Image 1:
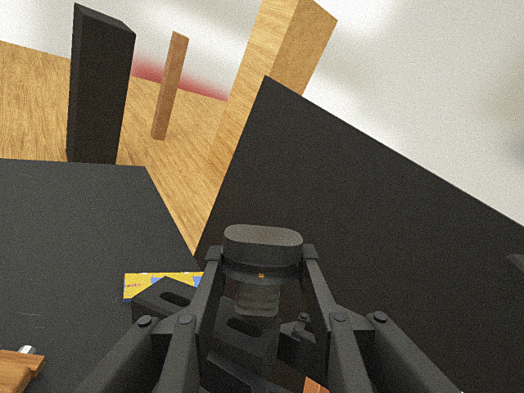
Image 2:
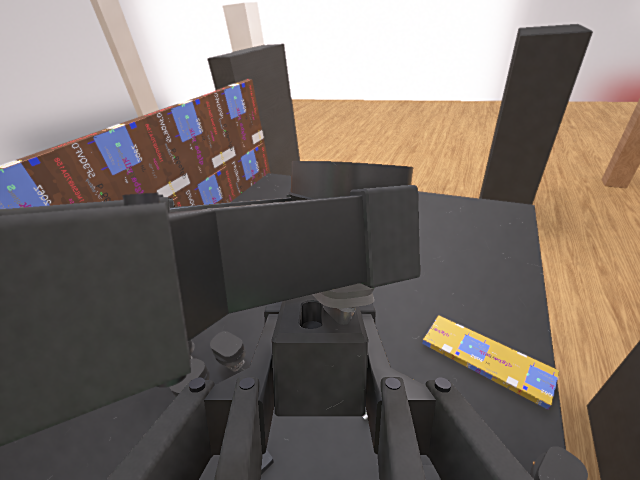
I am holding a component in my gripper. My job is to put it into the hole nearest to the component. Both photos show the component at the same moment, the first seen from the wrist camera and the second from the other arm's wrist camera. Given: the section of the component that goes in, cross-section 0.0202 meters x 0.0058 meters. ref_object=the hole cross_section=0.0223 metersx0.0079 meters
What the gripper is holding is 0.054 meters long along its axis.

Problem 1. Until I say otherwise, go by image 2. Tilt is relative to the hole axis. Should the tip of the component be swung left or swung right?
It should be swung right.
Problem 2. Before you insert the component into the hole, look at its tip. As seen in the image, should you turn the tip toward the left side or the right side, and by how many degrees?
The right side, 3.4 degrees
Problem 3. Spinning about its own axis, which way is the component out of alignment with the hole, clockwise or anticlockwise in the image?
It's out anticlockwise.
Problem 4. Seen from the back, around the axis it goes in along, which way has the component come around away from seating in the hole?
Counterclockwise
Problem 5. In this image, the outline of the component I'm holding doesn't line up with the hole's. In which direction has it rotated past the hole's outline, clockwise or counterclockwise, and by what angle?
Counterclockwise, 24.2°.
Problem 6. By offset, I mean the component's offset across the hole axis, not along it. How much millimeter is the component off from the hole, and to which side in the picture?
9.1 mm to the right
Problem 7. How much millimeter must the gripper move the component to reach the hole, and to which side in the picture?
9.1 mm to the left
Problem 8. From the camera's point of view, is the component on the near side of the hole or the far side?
The near side.
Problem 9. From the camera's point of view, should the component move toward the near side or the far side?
Toward the far side.
